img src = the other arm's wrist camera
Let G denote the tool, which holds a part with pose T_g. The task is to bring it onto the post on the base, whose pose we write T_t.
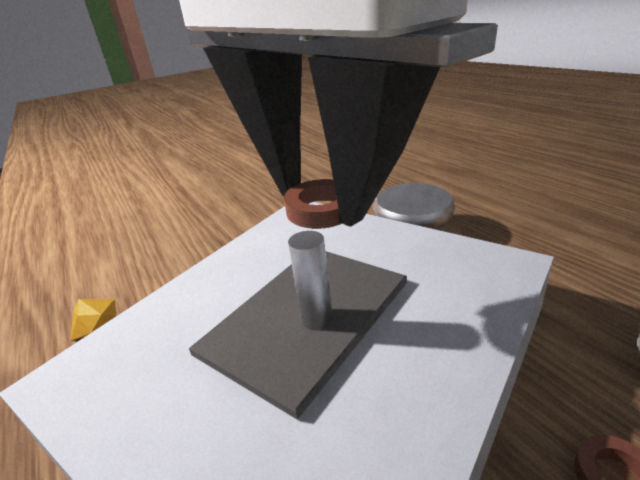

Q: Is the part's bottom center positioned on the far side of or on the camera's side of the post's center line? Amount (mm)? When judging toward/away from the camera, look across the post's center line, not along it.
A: 2.1 mm to the far side

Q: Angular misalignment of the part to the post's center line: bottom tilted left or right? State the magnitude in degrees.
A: 1 deg left

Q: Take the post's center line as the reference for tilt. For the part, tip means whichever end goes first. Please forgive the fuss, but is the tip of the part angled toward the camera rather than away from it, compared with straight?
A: No

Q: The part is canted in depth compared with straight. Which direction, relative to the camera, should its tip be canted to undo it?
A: Toward the camera

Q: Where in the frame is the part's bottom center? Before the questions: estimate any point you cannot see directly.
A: x=321, y=210

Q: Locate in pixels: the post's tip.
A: x=306, y=239

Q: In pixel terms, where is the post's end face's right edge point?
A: x=323, y=237

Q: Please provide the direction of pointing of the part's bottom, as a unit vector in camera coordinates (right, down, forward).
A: [0.08, 0.83, 0.54]

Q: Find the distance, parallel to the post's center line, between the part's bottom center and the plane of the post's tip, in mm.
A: 10.7 mm

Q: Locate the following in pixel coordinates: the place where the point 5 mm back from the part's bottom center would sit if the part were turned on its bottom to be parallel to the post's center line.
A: x=320, y=198

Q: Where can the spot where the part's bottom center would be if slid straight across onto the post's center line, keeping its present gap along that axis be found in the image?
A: x=302, y=215

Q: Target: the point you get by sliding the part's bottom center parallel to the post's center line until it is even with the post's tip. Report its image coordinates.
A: x=323, y=234
